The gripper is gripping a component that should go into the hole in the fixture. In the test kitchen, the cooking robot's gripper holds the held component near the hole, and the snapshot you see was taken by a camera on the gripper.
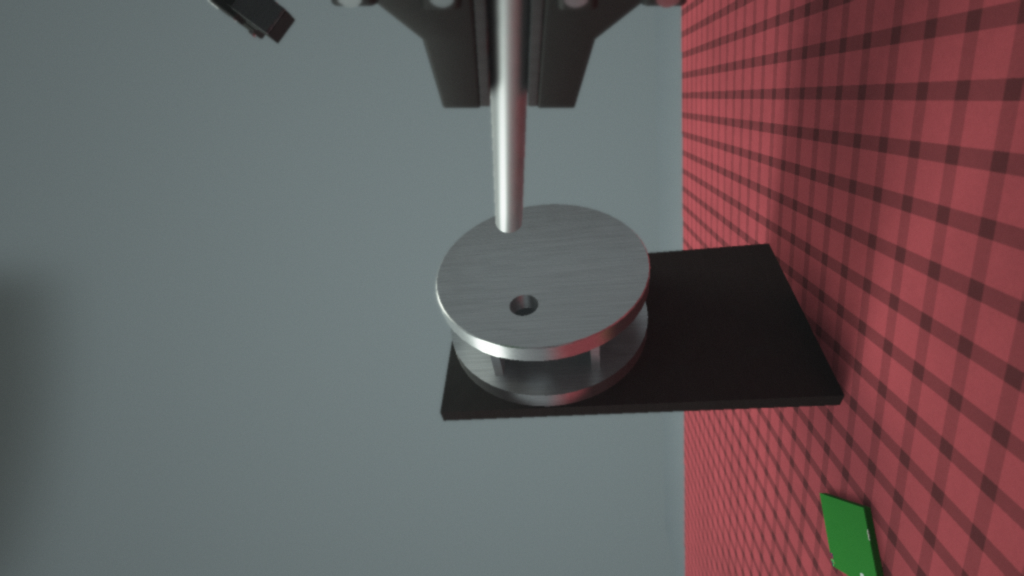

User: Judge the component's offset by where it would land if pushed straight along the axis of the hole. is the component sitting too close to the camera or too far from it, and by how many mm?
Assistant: too far from the camera, 1.4 mm
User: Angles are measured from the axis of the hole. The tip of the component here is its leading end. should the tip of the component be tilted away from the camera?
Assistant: no
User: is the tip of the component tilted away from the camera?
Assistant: yes
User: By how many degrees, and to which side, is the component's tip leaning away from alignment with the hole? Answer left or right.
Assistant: 6 degrees, left
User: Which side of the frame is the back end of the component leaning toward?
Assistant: Right
